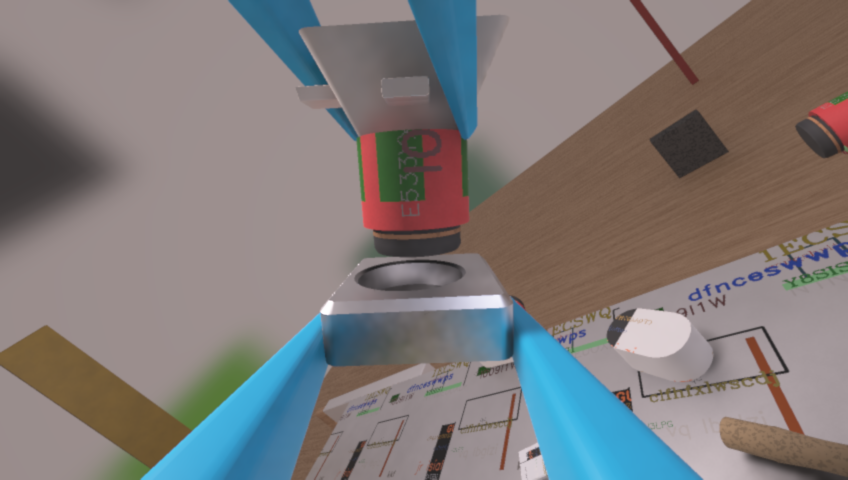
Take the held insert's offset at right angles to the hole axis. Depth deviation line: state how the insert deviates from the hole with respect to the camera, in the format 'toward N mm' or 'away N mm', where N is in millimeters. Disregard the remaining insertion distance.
away 12.3 mm
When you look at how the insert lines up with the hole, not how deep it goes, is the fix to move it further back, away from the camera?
No
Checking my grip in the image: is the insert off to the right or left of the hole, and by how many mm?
Right, 3.0 mm
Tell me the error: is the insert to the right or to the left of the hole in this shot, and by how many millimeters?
To the right, 3.0 millimeters
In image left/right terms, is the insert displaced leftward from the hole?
No
